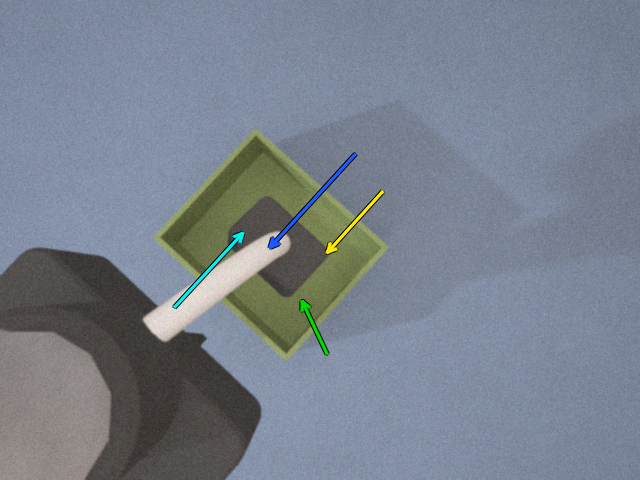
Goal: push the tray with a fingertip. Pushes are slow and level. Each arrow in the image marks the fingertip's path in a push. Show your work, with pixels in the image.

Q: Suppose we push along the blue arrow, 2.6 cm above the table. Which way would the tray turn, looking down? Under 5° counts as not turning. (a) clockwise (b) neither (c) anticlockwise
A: Center of mass: [274, 245]
Path: [355, 154] to [270, 247]
Looking along the push, its line passes 0.1 cm right of the center of mass.
That leaves almost no lever to turn it.
Answer: b
